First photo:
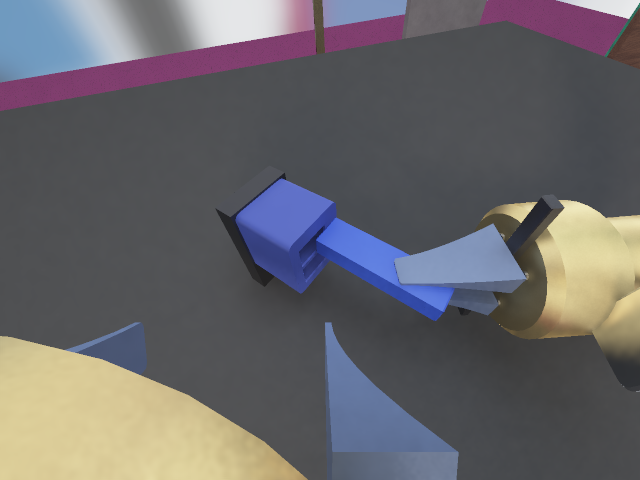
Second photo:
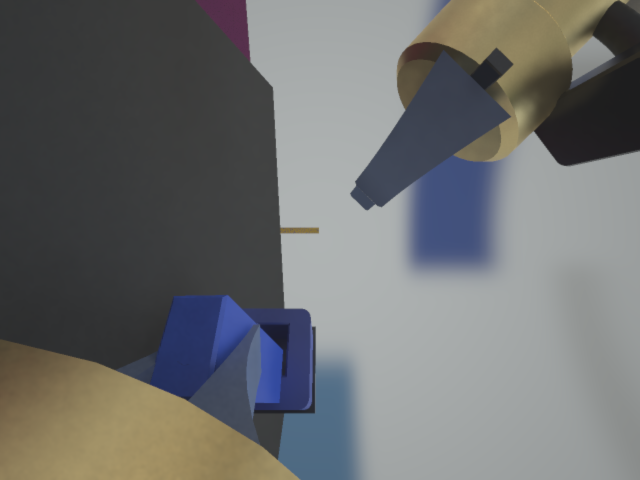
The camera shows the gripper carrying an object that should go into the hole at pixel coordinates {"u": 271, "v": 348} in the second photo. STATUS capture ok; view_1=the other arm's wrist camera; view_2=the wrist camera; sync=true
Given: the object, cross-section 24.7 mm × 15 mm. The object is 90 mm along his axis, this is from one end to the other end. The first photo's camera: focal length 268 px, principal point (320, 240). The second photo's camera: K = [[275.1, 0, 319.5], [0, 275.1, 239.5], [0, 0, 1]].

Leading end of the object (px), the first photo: (325, 234)
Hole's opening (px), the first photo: (313, 246)
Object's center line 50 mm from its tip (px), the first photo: (387, 268)
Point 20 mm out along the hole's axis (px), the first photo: (336, 259)
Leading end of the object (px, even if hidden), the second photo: (267, 375)
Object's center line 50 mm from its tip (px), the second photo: (237, 363)
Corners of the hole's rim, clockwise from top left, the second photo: (258, 324), (288, 324), (284, 375), (252, 375)
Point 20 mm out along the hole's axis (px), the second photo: (264, 340)
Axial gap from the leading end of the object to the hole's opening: 0.6 mm
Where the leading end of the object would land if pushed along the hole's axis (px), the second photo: (267, 375)
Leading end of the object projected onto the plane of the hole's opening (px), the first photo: (324, 234)

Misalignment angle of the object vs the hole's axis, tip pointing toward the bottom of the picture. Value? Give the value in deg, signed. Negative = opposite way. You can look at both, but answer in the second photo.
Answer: -1

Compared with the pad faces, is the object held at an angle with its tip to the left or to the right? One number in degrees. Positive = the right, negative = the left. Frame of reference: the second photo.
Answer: 3

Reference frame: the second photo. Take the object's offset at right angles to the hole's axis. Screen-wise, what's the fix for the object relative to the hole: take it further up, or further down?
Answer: Take it further up on the screen.

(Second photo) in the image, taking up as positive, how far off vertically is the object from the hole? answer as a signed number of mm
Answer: -13.5 mm

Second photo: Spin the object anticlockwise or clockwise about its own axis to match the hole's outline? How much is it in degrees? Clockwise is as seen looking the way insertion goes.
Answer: 0 degrees

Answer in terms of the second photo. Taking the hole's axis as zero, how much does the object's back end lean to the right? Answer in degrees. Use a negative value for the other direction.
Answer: -3
